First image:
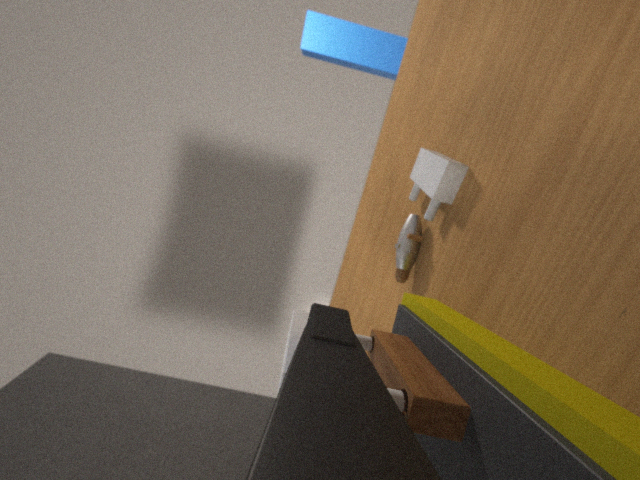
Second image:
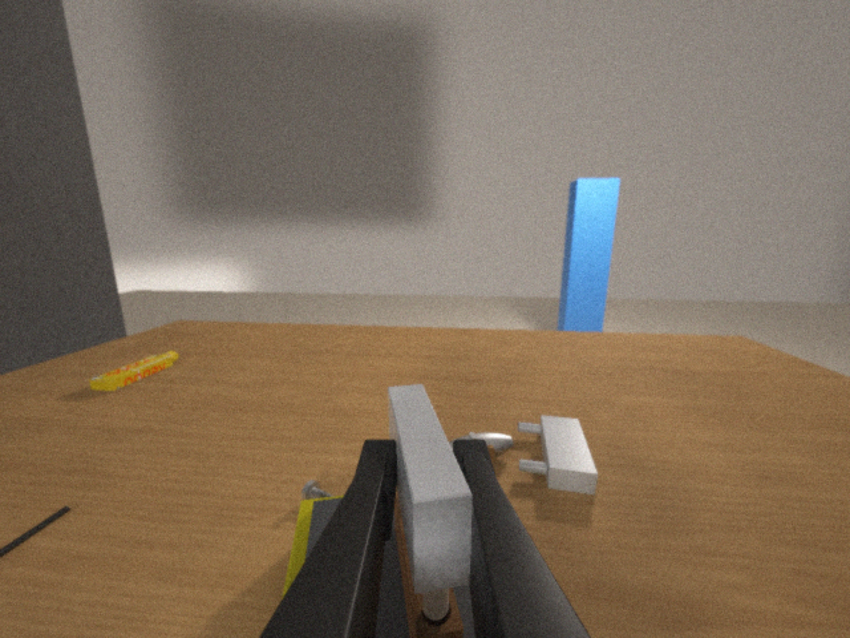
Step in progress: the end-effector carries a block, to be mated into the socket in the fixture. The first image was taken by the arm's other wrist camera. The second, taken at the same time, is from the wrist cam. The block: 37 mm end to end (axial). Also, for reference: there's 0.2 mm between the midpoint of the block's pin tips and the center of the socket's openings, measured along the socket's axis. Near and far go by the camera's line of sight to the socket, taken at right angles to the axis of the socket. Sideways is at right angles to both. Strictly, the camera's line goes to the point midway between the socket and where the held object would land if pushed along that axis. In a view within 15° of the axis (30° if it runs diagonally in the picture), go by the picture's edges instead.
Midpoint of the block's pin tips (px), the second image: [420, 541]

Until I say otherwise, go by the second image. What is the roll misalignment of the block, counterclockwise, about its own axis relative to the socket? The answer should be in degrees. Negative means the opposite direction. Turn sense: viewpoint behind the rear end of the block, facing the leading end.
0
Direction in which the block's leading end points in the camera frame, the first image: [0.97, 0.22, 0.05]
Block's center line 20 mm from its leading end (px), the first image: [331, 357]

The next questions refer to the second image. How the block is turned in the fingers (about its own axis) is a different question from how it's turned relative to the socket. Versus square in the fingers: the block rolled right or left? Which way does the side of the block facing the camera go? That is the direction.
Right
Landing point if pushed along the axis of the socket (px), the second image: [420, 541]
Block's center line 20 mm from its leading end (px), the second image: [419, 481]
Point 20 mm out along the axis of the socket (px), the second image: [421, 482]
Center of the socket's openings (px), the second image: [421, 542]
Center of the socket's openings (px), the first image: [384, 367]

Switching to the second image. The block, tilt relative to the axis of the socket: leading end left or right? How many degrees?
1° right
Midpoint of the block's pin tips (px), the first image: [383, 367]
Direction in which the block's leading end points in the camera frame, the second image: [0.01, 0.97, 0.23]
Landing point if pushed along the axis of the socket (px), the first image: [384, 367]
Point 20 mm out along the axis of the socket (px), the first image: [332, 356]

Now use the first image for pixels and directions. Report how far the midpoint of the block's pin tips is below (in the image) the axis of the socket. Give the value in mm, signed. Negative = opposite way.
0
